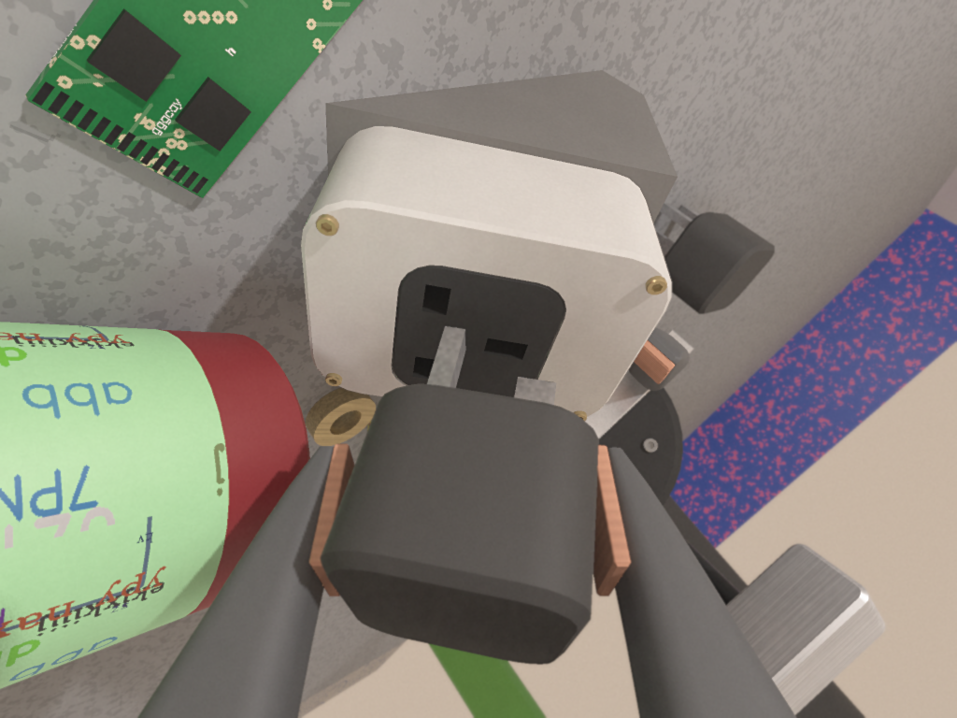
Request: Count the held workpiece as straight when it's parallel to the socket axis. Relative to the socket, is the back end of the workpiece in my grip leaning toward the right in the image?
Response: No

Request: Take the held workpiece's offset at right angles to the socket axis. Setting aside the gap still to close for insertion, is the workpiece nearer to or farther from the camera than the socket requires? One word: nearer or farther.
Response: farther

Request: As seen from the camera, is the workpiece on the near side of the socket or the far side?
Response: far

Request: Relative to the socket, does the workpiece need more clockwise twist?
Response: Yes.

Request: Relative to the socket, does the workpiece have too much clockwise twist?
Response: No.

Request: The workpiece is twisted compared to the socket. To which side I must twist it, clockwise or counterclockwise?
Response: Clockwise

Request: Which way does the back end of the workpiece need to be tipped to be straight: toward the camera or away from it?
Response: The back end needs to be tipped toward the camera.

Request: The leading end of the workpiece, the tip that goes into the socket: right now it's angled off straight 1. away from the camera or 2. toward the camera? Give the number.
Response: 2

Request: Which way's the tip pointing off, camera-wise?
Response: Toward the camera.

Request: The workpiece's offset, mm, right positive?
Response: 7 mm

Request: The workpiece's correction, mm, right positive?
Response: -7 mm

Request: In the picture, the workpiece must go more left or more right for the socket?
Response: More left
